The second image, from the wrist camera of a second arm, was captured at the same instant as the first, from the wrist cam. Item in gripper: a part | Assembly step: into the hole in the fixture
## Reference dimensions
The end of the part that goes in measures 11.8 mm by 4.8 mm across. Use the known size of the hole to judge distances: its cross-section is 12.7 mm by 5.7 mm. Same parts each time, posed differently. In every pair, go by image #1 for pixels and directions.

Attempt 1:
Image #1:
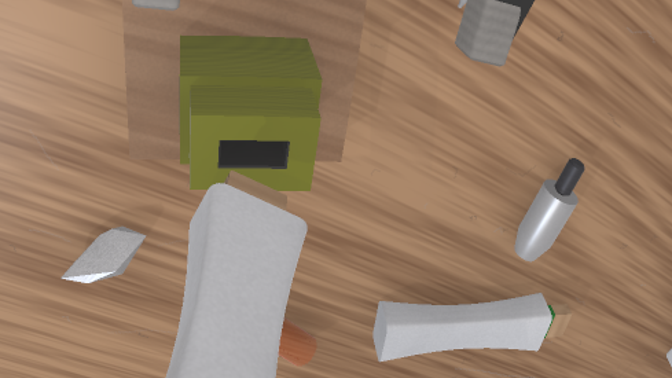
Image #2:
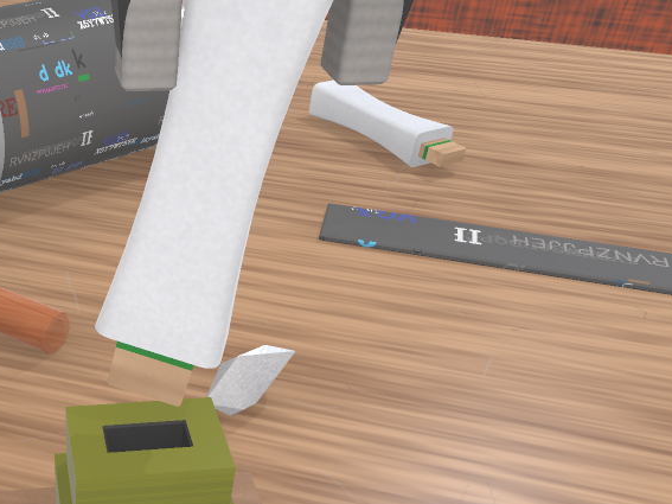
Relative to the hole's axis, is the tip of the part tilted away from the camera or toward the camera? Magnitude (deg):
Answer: away, 2.6°
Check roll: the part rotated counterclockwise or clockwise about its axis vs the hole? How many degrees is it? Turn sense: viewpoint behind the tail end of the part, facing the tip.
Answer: clockwise, 21.7°
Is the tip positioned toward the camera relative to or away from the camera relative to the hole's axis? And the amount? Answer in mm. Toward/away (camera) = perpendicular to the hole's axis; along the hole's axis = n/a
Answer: away, 3.8 mm
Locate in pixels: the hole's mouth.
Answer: [253, 154]
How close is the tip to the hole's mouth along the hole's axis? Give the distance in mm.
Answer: 6.5 mm

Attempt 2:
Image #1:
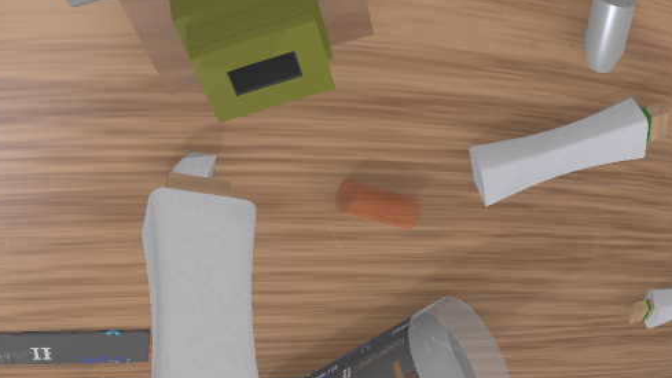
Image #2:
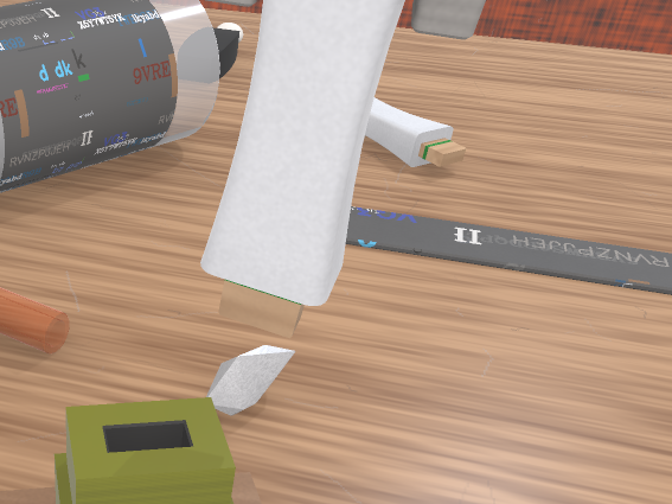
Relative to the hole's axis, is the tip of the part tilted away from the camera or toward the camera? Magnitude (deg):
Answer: away, 10.5°
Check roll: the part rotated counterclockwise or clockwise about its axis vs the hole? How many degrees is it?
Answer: clockwise, 31.6°
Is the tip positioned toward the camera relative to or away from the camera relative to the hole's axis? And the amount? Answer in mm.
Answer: away, 11.5 mm
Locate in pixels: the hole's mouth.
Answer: [265, 73]
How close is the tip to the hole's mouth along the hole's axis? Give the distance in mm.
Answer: 15.2 mm

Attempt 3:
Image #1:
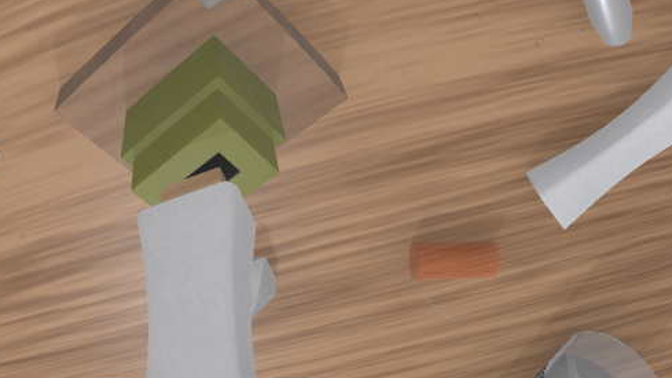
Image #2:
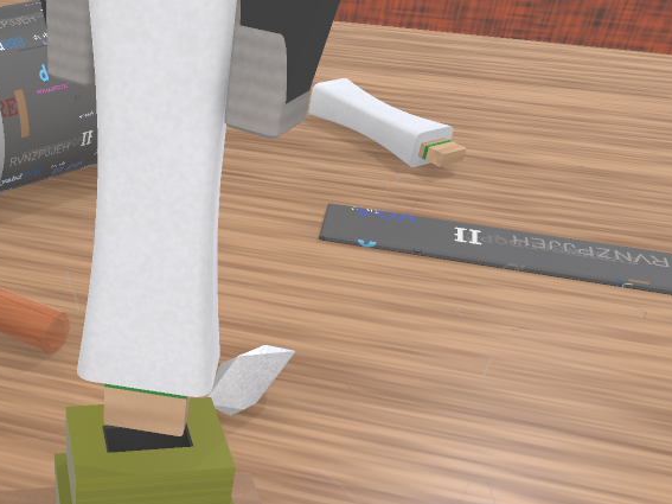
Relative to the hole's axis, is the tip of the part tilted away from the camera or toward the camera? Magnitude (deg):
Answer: 0.0°
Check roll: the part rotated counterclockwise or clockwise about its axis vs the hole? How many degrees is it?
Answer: clockwise, 20.2°
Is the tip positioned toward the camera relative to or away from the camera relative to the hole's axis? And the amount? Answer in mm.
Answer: toward, 3.6 mm
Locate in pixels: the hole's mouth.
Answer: [204, 181]
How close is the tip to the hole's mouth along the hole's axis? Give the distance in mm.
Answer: 6.3 mm

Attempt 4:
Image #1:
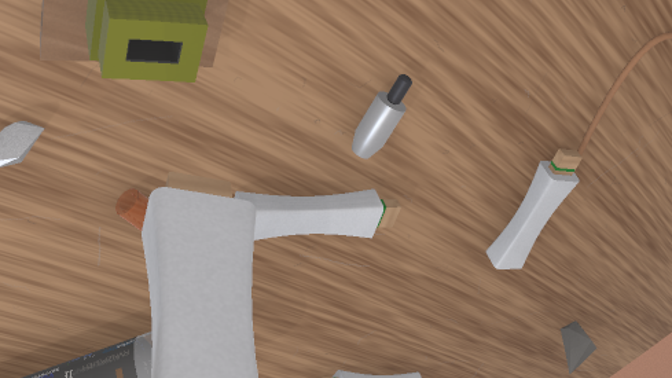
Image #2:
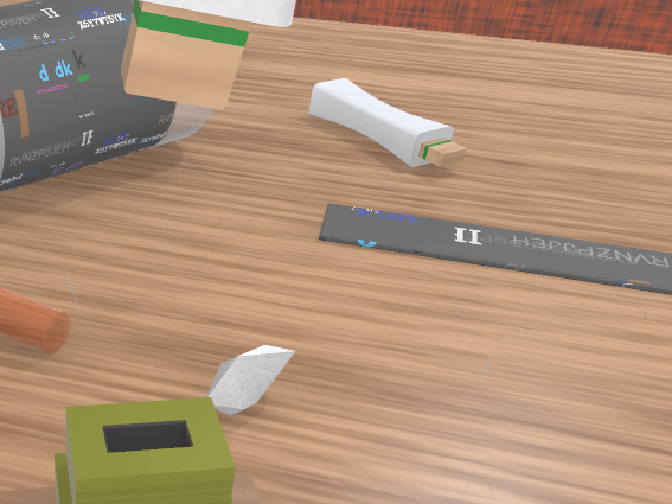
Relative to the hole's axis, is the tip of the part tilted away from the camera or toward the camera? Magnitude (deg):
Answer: away, 7.7°
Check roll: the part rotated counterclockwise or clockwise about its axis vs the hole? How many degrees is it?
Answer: clockwise, 2.0°
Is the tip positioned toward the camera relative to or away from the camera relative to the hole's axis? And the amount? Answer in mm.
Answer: toward, 2.6 mm
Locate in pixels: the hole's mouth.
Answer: [154, 51]
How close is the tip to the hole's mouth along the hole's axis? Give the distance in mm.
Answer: 53.7 mm

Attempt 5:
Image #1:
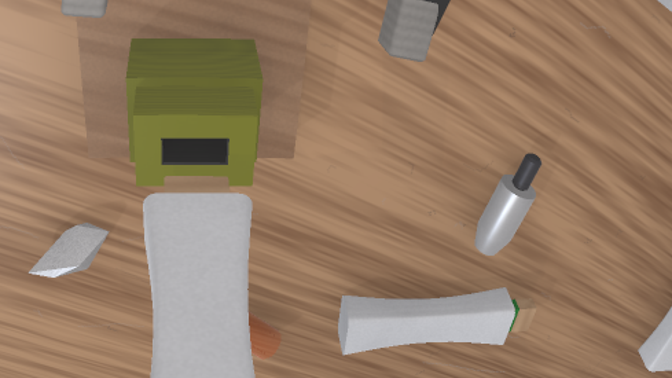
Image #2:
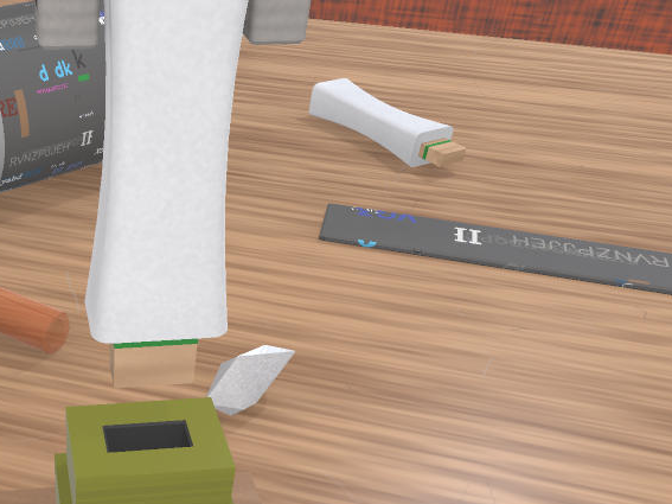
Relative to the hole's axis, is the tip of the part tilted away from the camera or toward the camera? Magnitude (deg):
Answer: 0.0°
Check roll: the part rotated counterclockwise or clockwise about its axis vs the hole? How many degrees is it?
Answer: 0.0°
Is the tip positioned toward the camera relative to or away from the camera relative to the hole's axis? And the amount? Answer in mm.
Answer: 0.0 mm
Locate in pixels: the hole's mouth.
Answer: [195, 151]
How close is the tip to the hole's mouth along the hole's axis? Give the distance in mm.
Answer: 11.6 mm

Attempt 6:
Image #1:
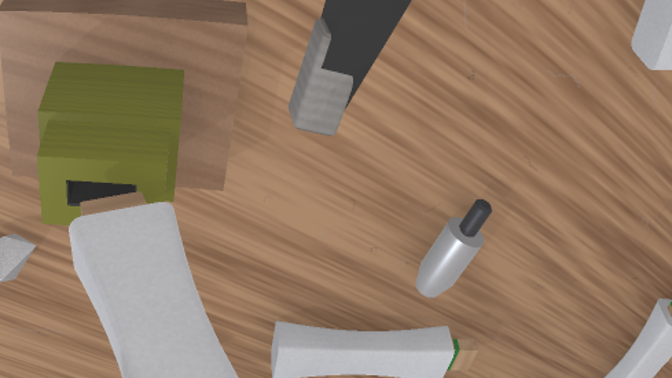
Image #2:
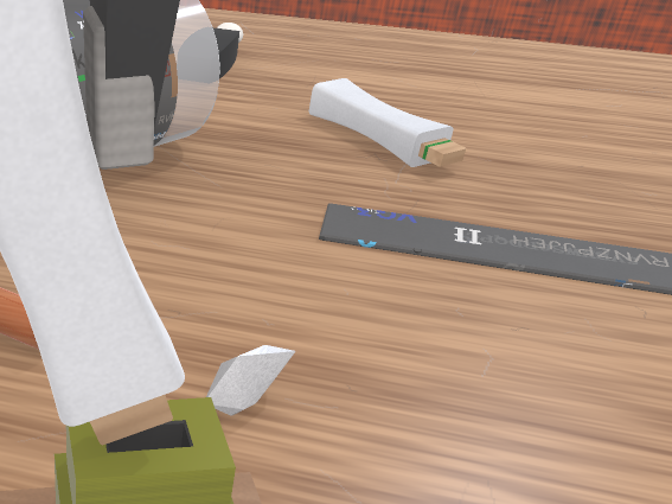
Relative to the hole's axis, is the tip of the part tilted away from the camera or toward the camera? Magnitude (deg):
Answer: away, 11.0°
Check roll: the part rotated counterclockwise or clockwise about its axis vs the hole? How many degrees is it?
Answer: counterclockwise, 4.2°
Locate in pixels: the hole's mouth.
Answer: [101, 195]
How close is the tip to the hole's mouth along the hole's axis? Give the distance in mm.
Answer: 2.9 mm
